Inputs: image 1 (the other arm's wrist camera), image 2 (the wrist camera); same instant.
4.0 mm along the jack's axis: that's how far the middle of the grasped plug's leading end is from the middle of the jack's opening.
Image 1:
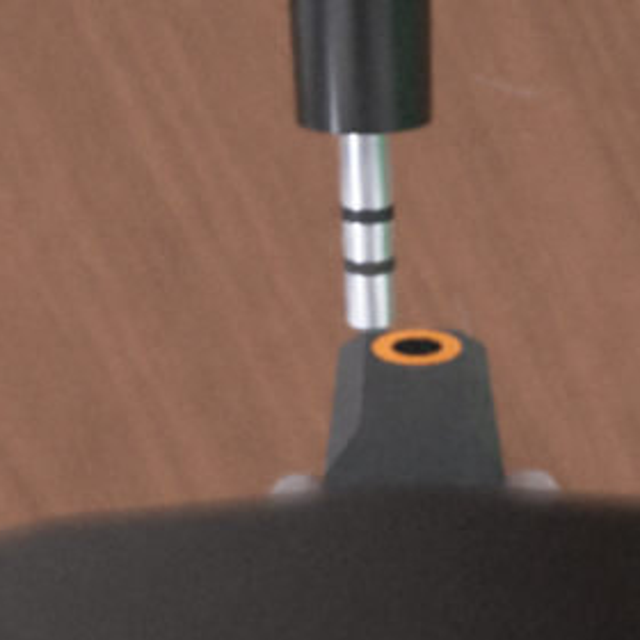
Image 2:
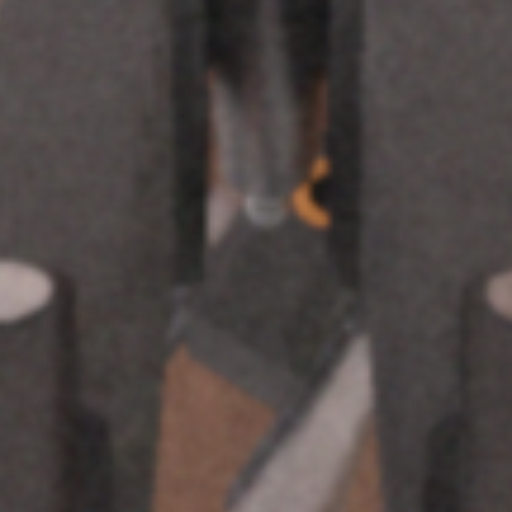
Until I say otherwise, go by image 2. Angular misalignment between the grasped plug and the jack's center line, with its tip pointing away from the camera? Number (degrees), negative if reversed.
0

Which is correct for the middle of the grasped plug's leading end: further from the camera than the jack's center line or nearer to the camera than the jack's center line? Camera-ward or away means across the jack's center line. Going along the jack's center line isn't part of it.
nearer

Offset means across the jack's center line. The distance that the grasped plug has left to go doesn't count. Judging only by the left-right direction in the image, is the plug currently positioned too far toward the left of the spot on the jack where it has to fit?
Yes

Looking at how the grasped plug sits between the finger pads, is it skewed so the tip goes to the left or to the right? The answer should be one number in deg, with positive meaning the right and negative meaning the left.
0
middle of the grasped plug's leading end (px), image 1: (372, 326)
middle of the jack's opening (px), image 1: (416, 347)
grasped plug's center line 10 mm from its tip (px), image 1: (366, 182)
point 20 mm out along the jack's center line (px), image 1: (412, 69)
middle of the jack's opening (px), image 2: (328, 193)
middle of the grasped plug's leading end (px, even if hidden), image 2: (266, 210)
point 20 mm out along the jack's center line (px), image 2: (335, 107)
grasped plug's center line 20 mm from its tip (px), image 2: (266, 123)
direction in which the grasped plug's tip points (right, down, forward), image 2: [0.05, 0.51, 0.86]
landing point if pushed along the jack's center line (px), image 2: (266, 225)
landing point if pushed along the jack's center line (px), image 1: (373, 378)

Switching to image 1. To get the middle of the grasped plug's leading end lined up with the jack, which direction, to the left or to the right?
right

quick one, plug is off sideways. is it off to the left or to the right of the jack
to the left
